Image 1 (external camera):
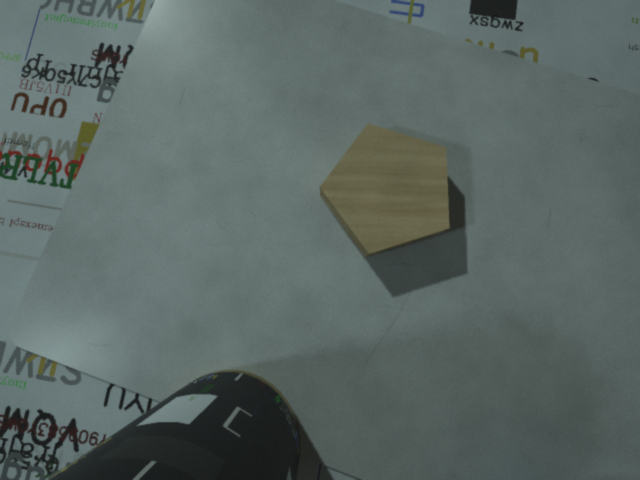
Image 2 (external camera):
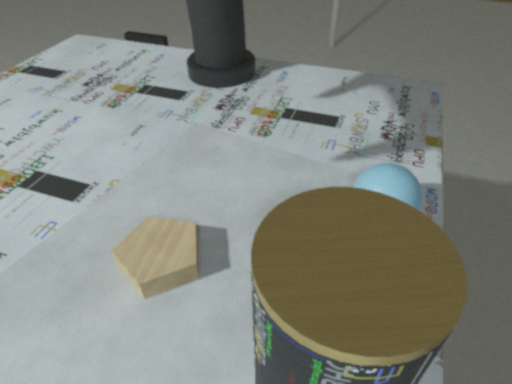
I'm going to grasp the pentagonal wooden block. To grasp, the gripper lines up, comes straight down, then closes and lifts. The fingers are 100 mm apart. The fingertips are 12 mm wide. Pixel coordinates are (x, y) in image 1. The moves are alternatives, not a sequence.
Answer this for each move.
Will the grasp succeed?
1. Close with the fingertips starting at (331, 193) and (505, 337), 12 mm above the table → No
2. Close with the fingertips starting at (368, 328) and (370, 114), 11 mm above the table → Yes
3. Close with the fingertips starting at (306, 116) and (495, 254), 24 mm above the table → No
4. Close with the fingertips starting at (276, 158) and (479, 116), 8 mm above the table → No
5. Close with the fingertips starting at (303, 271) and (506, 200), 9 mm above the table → Yes
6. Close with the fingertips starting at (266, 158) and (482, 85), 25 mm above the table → No
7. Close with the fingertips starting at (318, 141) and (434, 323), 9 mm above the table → Yes
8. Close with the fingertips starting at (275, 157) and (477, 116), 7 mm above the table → No
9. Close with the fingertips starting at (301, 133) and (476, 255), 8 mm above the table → Yes
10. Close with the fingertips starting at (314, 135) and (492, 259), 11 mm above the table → Yes
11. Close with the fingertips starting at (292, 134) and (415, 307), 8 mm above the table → Yes
